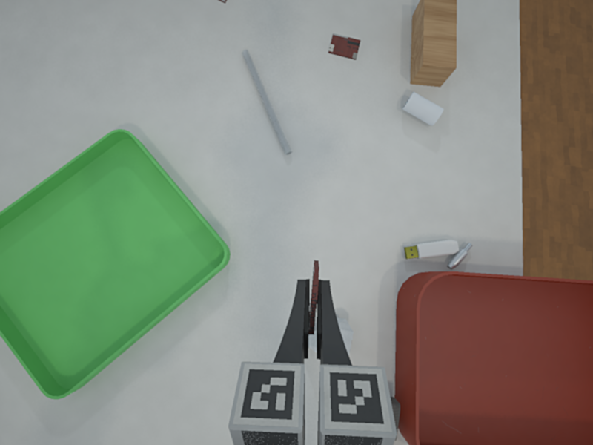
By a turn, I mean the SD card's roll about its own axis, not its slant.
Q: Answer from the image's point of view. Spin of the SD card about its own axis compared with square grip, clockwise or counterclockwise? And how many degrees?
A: clockwise, 4°
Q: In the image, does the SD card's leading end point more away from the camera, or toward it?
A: away
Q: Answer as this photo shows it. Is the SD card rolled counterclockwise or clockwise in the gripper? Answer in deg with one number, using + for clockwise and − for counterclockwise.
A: 4
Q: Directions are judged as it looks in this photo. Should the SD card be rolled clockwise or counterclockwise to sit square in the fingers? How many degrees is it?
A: counterclockwise, 4°
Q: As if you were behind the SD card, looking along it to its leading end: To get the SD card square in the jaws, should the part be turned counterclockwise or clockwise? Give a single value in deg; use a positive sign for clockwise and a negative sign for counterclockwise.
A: -4
